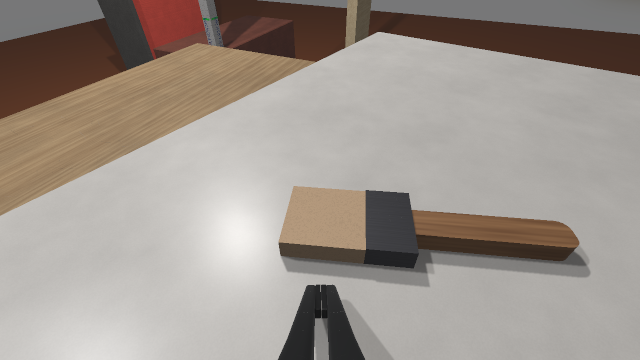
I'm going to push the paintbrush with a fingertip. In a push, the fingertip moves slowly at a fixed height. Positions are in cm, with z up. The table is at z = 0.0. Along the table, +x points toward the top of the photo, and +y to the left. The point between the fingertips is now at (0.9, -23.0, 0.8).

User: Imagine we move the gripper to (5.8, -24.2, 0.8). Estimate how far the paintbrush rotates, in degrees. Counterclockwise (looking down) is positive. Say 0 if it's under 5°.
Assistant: -18

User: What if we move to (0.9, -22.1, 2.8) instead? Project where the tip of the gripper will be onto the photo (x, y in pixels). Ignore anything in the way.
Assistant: (299, 264)

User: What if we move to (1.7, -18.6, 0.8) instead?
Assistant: (230, 273)

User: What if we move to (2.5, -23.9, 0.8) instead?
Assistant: (338, 259)

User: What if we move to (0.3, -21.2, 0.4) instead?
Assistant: (282, 304)

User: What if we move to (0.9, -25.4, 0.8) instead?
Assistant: (372, 288)

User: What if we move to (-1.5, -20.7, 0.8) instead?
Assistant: (263, 345)
